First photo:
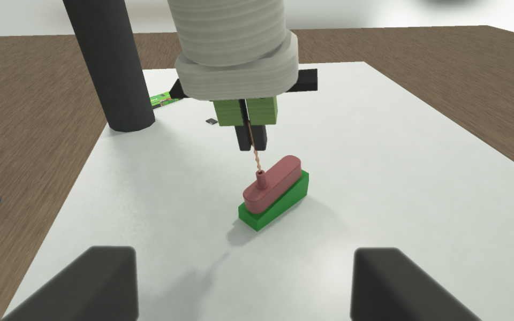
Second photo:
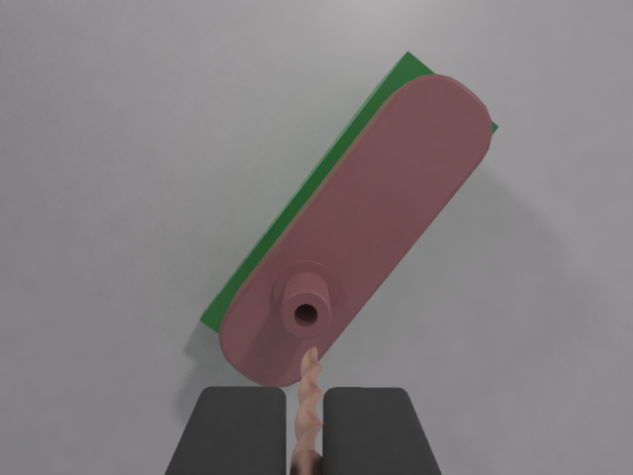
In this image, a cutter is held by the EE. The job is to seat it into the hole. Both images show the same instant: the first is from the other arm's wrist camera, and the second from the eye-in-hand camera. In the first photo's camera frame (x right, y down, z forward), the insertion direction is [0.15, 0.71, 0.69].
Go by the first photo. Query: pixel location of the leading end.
[259, 171]
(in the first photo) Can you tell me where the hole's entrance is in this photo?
[260, 172]
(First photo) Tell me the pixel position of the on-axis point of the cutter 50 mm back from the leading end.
[249, 126]
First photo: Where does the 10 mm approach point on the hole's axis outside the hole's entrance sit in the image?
[258, 165]
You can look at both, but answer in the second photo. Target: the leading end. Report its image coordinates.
[312, 356]
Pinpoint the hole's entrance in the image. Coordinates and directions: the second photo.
[305, 315]
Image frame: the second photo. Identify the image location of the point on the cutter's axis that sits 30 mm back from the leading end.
[307, 461]
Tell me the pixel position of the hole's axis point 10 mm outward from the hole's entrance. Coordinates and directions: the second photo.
[305, 334]
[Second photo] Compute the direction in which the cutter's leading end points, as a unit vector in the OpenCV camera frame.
[0.01, -0.15, 0.99]
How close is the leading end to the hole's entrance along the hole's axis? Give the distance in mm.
7.1 mm
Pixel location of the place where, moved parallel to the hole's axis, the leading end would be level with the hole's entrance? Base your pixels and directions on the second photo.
[312, 341]
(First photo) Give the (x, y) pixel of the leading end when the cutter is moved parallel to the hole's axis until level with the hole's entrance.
[260, 176]
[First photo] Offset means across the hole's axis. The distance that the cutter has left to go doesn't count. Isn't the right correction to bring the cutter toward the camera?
No
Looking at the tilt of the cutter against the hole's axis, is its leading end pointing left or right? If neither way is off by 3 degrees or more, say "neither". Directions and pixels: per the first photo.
neither
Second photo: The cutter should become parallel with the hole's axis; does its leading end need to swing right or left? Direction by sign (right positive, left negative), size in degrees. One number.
-2
